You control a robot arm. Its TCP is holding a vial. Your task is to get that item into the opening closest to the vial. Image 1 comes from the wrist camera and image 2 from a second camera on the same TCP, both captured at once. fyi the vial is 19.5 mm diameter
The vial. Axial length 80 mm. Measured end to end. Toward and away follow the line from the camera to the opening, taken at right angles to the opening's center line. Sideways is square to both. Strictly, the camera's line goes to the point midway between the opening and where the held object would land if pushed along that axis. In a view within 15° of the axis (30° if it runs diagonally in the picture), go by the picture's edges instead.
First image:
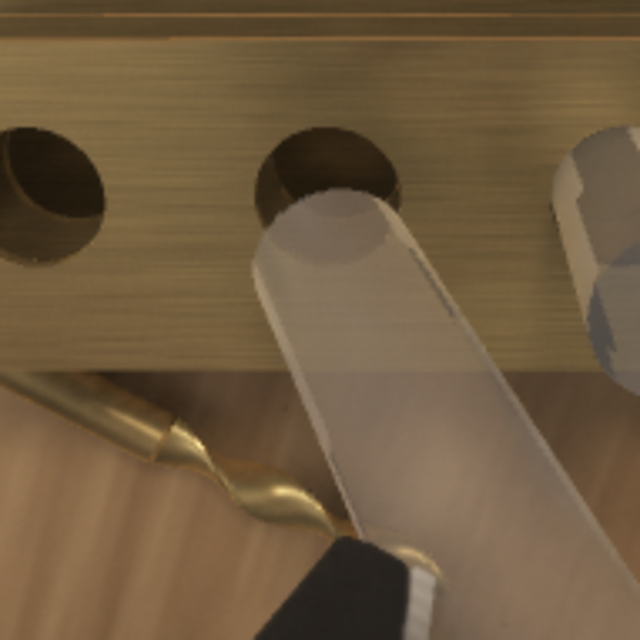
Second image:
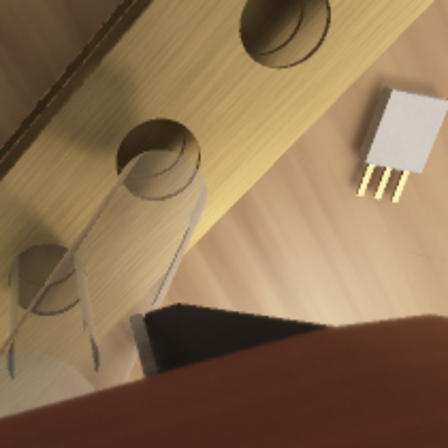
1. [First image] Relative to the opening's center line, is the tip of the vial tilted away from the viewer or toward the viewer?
toward
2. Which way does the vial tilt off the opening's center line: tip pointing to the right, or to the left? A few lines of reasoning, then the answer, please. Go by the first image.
Tip at [330, 257]
50 mm back along its center line: [471, 525]
If it were straight, that would be at [285, 450]
The difference has a component of 203.0 px to the right
At about 11.28 px/mm, that's 203.0 / 11.28 = 18.0 mm
Its tail end leans asin(18.0 / 50) = 21° that way, so its tip points to the left
So: left
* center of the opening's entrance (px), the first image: [327, 197]
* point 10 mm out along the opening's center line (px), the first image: [321, 220]
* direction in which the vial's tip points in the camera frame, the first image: [-0.32, -0.44, 0.84]
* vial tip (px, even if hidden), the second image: [162, 190]
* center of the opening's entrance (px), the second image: [157, 160]
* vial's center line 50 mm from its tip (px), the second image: [98, 305]
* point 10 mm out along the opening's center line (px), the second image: [164, 171]
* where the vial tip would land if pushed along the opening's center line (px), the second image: [149, 164]
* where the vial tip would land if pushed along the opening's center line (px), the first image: [342, 204]
